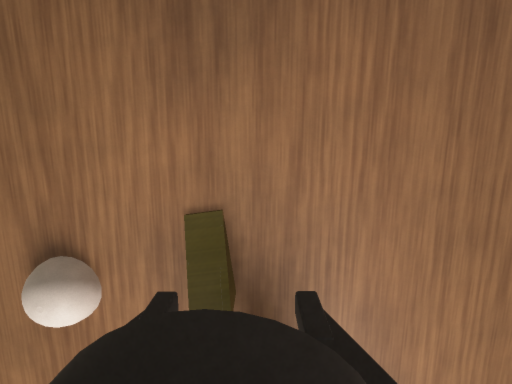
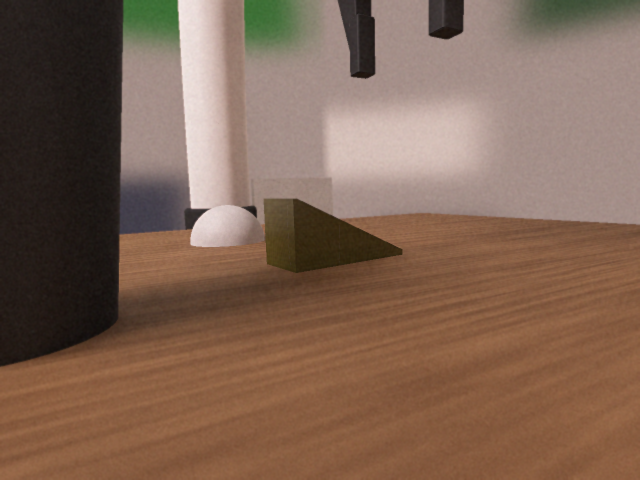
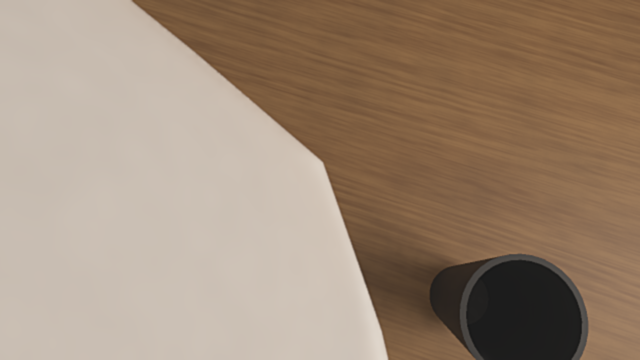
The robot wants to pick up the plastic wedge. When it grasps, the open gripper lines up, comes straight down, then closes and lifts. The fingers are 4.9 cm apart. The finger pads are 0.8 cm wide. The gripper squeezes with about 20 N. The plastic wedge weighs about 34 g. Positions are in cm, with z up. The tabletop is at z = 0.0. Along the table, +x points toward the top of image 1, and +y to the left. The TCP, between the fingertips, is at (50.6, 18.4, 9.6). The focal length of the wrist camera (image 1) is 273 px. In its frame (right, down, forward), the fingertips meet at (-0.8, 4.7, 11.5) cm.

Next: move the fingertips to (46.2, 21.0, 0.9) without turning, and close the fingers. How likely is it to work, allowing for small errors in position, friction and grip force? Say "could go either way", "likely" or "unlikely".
likely

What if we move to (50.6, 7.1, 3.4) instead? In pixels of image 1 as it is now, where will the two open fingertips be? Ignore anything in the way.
(381, 248) and (459, 247)

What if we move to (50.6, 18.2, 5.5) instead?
(202, 261) and (288, 261)
